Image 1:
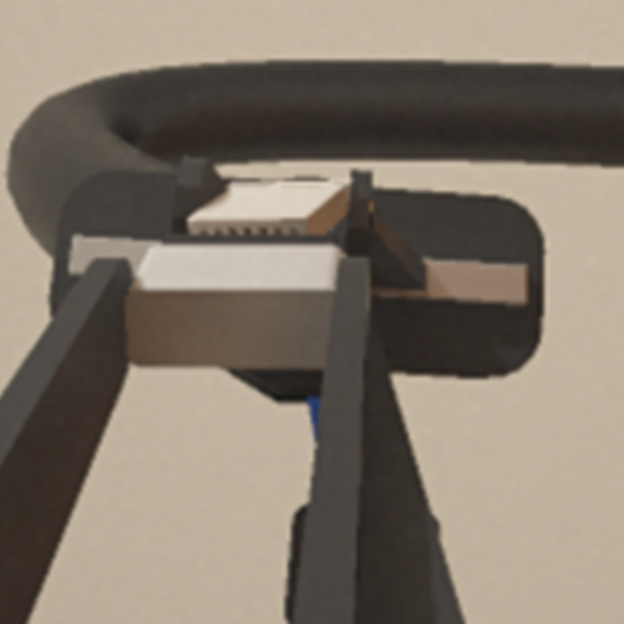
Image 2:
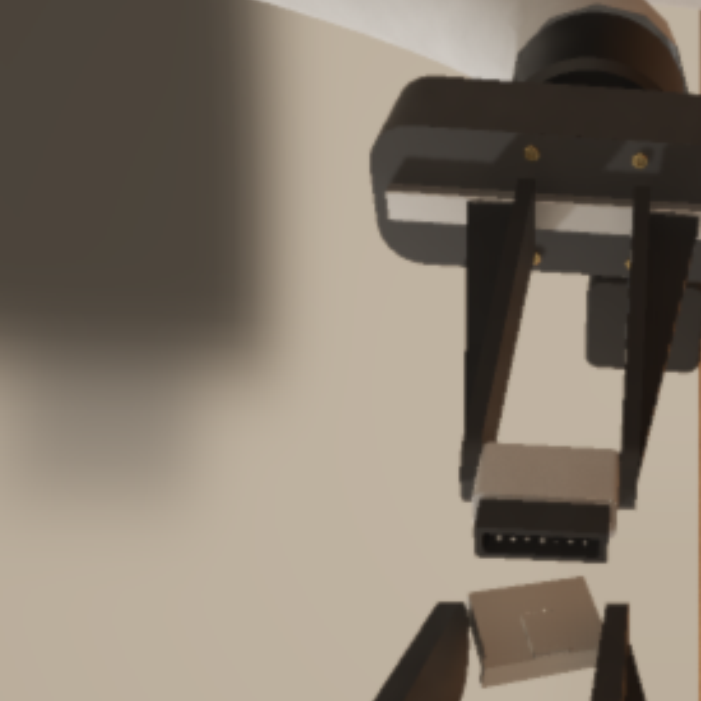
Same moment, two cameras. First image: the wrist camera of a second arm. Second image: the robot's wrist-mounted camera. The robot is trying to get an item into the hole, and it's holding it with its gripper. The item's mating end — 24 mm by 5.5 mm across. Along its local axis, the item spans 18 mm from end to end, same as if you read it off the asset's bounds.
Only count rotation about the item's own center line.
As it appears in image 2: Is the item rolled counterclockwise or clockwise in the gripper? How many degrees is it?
Clockwise, 13.9 degrees

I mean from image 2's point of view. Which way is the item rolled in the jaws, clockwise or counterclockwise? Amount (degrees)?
Clockwise, 13.9 degrees

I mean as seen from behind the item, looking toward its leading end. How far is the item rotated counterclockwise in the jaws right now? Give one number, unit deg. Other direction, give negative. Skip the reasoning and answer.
-13.9
